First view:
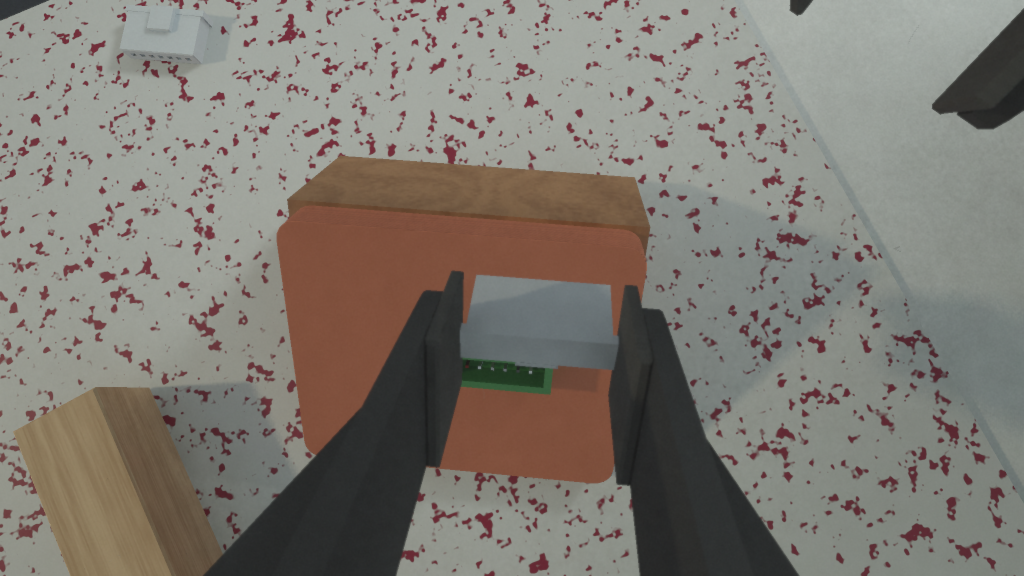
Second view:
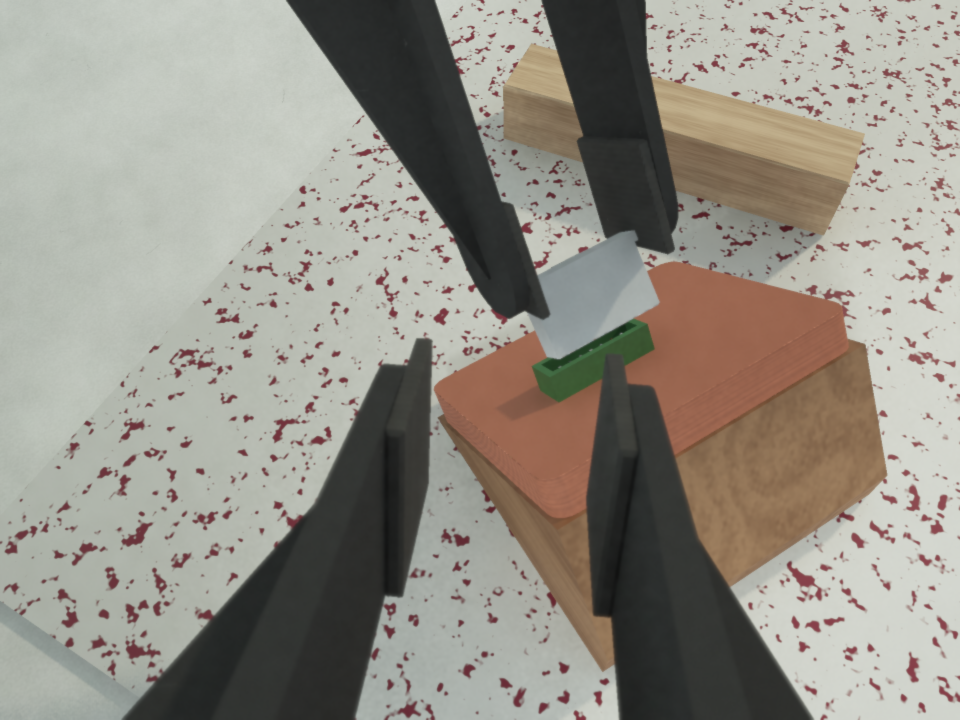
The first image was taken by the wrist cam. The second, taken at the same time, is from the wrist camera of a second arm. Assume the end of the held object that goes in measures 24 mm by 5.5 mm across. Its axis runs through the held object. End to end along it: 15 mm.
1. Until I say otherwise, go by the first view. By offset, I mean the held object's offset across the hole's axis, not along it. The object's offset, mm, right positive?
7.7 mm
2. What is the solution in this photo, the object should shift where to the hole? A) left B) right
A
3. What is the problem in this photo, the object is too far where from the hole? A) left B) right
B
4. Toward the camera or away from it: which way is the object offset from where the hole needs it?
Toward
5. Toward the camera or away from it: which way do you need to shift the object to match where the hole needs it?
Away
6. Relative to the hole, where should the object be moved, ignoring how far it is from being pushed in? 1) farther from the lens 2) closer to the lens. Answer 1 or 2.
1
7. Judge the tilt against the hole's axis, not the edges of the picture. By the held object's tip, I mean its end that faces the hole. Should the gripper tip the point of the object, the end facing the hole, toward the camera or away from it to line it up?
Away from it
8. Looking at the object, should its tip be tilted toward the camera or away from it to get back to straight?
away
